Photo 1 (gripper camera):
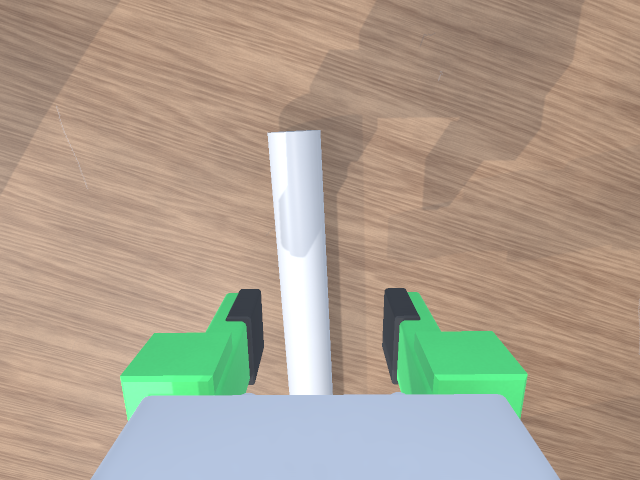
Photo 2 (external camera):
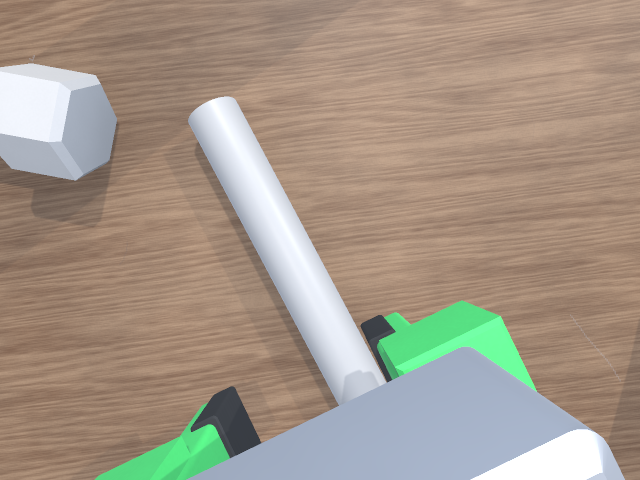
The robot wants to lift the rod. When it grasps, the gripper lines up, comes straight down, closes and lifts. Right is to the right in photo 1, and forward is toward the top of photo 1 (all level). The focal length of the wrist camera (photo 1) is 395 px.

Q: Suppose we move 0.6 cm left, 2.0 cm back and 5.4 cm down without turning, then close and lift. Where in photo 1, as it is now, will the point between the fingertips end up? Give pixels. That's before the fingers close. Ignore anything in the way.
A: [311, 305]

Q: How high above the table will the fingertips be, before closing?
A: 0.8 cm

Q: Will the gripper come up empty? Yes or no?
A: No
